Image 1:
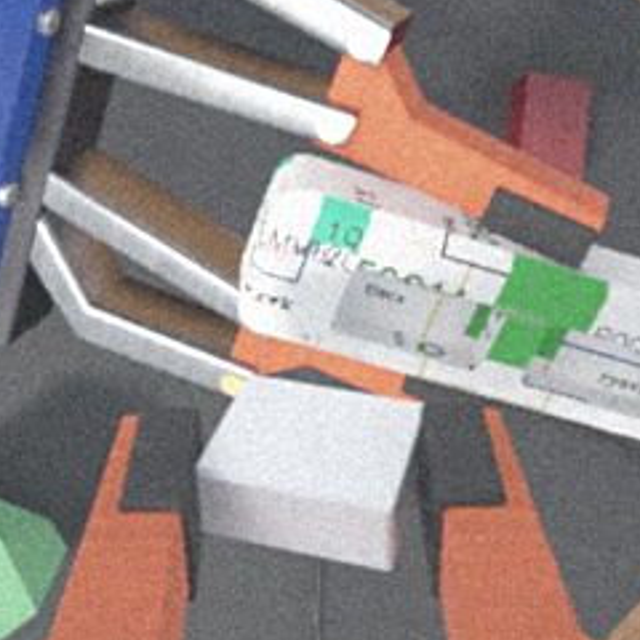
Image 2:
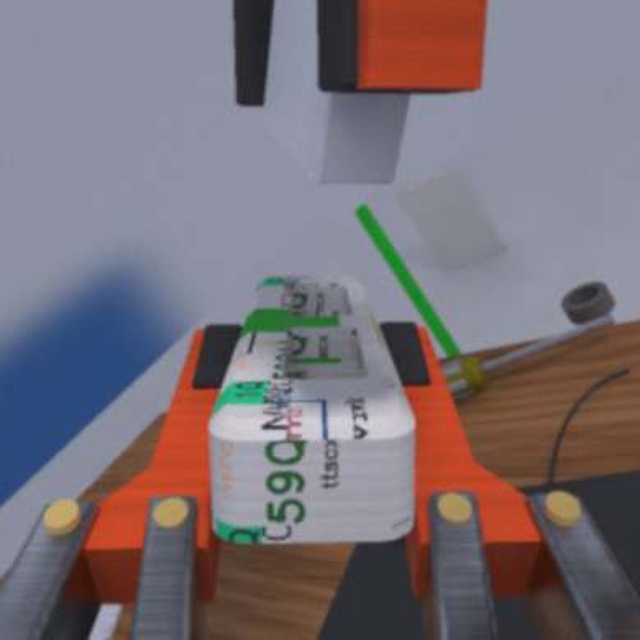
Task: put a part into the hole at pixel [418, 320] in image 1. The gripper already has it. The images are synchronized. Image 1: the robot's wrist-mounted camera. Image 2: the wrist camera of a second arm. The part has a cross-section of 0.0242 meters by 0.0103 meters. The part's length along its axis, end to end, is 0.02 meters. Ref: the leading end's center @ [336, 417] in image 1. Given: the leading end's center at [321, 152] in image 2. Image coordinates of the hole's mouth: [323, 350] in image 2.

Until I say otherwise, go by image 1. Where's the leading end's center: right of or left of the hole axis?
Left
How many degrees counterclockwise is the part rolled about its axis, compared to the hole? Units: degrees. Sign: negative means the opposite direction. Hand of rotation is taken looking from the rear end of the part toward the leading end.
20
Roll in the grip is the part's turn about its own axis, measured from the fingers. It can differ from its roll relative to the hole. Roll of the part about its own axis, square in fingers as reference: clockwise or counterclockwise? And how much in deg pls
0 deg
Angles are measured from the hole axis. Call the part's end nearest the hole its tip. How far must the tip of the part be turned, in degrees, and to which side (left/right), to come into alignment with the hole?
18 degrees, left
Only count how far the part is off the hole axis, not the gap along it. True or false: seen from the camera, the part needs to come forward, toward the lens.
False
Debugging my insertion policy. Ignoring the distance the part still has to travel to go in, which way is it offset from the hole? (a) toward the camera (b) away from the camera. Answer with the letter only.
a
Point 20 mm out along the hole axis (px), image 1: [434, 392]
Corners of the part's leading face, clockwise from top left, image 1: [253, 376], [423, 404], [420, 459], [256, 429]
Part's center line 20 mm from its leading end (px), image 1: [291, 521]
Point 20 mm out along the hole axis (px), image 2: [322, 232]
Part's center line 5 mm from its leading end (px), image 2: [326, 116]
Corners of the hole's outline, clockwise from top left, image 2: [287, 327], [356, 326], [369, 378], [281, 380]
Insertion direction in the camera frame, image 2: [0.01, 0.99, 0.16]
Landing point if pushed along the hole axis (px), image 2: [323, 386]
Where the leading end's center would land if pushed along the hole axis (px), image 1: [326, 291]
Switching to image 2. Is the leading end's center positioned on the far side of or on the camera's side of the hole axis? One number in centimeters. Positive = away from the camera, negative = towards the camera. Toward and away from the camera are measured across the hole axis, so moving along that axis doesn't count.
-1.61
